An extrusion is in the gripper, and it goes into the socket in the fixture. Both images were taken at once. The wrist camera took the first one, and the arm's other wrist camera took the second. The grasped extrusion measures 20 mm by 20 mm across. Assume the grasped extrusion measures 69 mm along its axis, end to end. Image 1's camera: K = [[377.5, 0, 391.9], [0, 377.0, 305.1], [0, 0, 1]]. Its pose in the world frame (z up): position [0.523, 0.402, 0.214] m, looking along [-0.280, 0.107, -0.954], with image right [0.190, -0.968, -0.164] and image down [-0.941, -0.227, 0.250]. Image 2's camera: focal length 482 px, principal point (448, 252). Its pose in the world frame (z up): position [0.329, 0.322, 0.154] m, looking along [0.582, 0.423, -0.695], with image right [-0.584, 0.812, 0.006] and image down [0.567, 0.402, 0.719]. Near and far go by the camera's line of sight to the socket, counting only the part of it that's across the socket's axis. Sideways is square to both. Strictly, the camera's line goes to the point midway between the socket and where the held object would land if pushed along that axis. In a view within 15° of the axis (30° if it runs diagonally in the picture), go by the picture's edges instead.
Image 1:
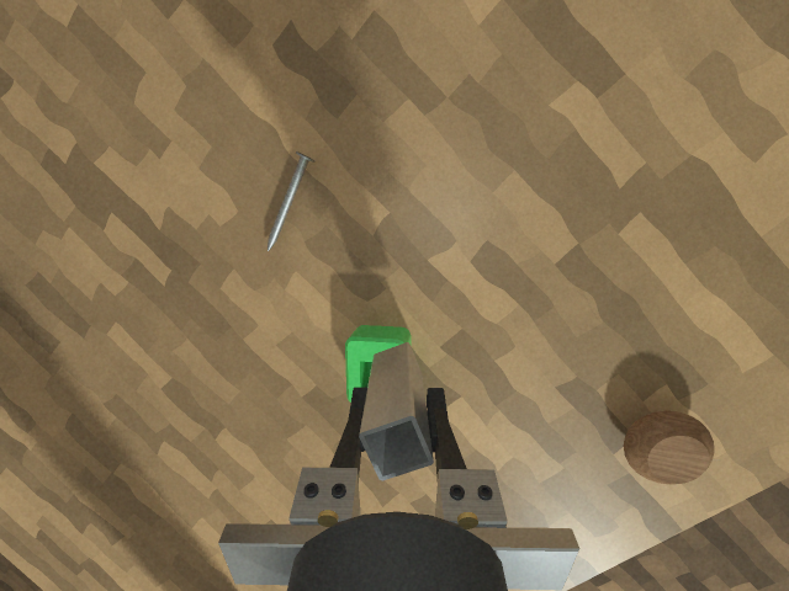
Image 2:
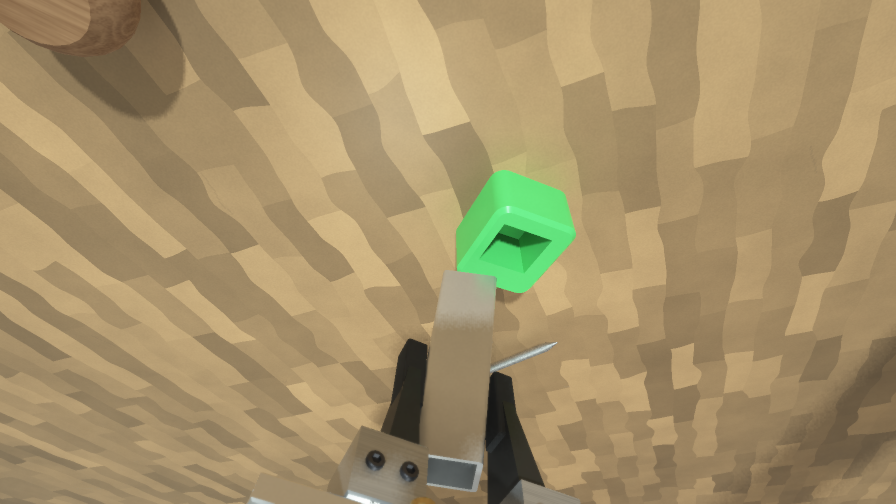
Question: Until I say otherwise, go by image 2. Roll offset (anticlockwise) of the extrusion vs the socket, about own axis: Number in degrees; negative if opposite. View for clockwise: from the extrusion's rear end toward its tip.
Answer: 22
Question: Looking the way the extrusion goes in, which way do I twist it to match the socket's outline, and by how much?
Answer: Clockwise, 22°
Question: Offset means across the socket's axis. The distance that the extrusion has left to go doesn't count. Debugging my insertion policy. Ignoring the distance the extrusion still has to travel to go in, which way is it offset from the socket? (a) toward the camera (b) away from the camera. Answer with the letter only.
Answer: b
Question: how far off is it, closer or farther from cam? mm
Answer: farther, 6.4 mm
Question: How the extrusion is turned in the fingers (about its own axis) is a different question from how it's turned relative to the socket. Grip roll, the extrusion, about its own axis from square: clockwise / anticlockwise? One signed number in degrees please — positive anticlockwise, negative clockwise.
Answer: 22
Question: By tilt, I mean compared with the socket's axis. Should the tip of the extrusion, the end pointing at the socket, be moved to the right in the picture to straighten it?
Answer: No
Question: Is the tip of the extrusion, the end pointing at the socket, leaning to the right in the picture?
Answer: Yes
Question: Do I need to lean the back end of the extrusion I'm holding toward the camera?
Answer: No.
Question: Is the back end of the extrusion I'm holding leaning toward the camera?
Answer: Yes.
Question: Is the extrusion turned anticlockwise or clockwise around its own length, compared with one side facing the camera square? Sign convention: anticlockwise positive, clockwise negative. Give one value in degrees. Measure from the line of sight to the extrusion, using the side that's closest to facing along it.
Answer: 0
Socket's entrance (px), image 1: (378, 379)
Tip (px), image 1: (397, 365)
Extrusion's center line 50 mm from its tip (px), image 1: (397, 418)
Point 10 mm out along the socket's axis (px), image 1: (374, 387)
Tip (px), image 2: (468, 291)
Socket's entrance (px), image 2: (514, 250)
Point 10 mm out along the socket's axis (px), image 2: (517, 269)
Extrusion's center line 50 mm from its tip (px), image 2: (452, 410)
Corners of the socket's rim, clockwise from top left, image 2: (504, 224), (552, 240), (523, 273), (478, 259)
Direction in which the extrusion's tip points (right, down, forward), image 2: [0.13, -0.67, 0.73]
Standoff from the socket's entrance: 13.4 mm
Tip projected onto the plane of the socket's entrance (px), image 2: (466, 265)
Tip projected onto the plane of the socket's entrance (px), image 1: (401, 355)
